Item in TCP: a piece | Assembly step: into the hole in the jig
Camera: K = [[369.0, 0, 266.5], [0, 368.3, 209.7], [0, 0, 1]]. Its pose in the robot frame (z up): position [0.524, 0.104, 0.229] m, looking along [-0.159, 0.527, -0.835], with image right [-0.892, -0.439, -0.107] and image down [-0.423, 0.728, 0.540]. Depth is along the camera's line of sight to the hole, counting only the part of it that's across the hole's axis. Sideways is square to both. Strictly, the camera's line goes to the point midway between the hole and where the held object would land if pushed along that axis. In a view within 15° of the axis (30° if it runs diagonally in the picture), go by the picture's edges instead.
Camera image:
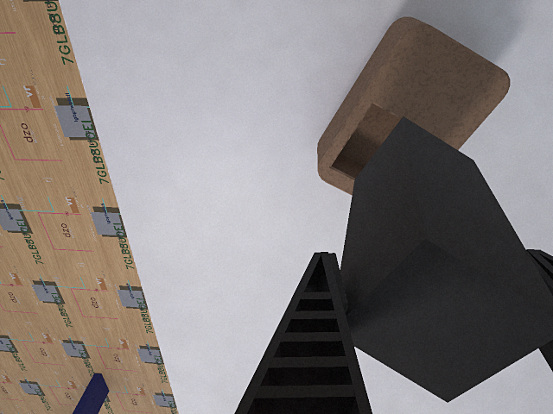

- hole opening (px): x=382, y=153
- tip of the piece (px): x=410, y=170
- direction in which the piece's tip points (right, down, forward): [0.26, -0.47, 0.84]
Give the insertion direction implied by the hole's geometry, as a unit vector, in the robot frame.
[0.00, 0.00, -1.00]
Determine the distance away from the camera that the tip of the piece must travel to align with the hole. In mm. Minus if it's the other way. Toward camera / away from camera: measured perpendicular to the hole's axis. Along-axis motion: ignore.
0.5
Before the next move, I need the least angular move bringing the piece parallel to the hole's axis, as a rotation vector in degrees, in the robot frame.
[1, -10, 0]
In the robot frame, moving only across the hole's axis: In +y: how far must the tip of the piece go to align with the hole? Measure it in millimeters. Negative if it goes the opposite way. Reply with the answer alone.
8.0
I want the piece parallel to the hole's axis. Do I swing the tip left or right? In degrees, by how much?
left, 6 degrees
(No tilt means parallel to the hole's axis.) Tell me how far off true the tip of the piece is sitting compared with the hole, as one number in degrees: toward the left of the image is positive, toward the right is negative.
-6°
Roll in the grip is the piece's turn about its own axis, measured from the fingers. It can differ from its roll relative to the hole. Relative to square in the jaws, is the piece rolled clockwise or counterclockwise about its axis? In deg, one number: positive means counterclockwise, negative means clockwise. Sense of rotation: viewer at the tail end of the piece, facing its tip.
-28
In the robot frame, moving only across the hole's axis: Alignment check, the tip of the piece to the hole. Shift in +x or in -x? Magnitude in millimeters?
+x, 4.7 mm
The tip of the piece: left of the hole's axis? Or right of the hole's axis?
right
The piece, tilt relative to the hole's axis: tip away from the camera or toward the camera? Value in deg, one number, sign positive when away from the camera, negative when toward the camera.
8
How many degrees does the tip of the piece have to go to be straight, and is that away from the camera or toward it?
8°, toward the camera
